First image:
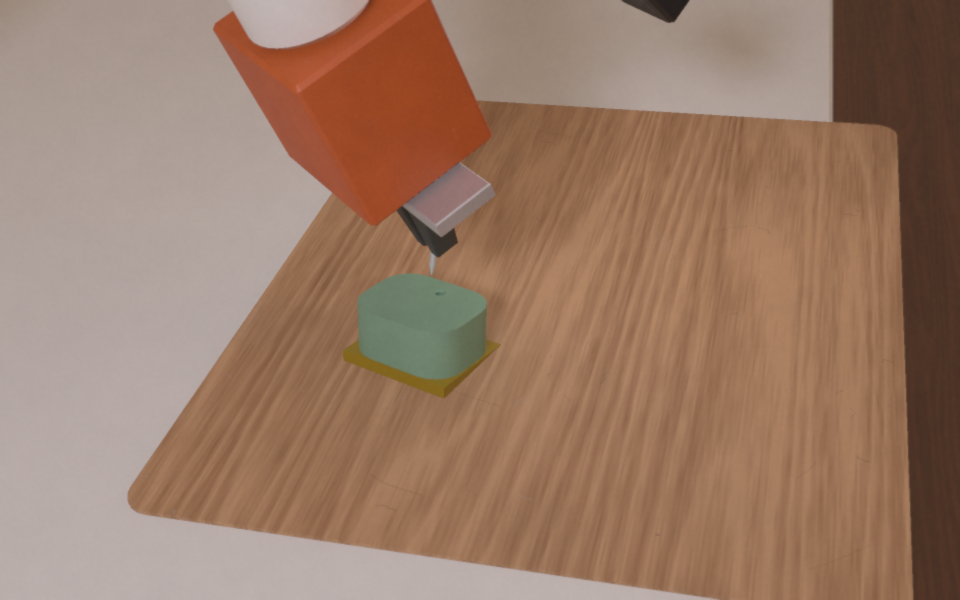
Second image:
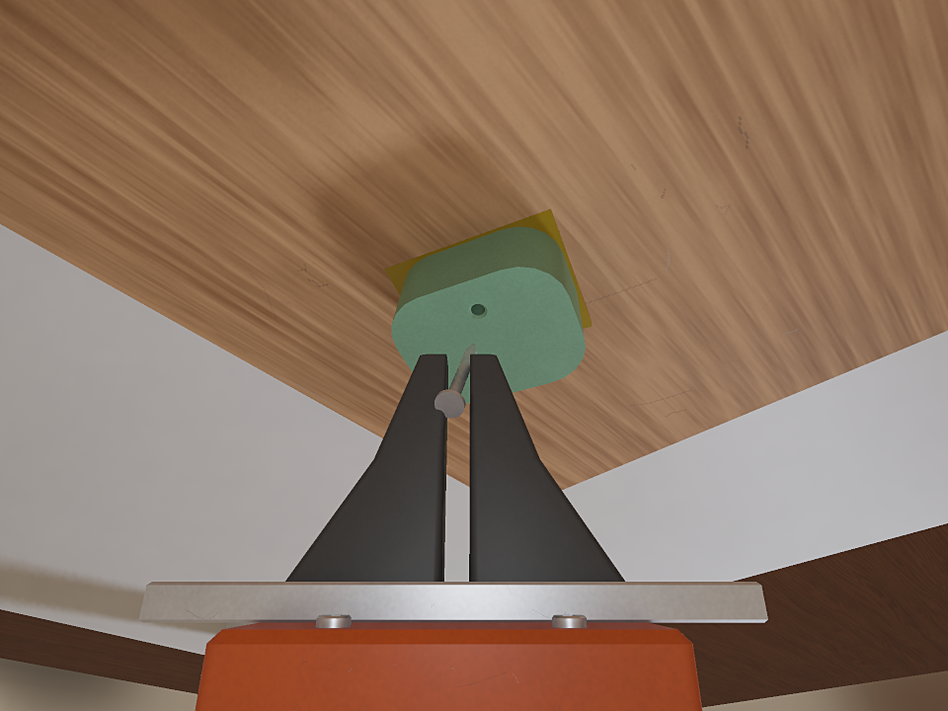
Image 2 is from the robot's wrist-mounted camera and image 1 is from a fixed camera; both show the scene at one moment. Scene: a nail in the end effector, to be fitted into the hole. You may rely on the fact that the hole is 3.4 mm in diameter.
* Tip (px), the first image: (431, 275)
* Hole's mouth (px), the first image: (439, 292)
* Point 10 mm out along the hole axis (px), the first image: (439, 269)
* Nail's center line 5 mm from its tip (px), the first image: (432, 262)
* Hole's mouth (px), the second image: (477, 311)
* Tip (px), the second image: (474, 344)
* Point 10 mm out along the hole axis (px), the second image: (475, 336)
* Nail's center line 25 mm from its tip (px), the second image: (450, 401)
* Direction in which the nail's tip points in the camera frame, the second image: [0.19, -0.47, 0.86]
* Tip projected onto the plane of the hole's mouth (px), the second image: (476, 322)
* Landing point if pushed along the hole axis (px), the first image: (431, 294)
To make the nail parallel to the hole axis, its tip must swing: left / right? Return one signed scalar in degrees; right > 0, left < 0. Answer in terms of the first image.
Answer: 6
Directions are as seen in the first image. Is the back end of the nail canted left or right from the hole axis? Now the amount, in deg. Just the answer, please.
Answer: Right, 6 degrees
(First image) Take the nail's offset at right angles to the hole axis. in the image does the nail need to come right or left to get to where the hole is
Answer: right
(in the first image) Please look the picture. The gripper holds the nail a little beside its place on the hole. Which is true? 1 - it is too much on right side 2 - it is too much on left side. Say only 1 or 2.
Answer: 2
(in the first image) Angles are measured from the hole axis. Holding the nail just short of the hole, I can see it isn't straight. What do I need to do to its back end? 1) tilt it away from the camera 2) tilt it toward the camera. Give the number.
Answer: 2
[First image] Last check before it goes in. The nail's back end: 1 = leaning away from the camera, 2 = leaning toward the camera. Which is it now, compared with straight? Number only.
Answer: 1
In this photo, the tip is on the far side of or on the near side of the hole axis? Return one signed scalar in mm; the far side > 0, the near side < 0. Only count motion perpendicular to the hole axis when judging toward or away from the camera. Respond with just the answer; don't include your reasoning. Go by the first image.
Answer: -1.6
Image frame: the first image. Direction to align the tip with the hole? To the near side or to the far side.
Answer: Far side
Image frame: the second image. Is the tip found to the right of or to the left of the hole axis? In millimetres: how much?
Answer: Left, 0.1 mm
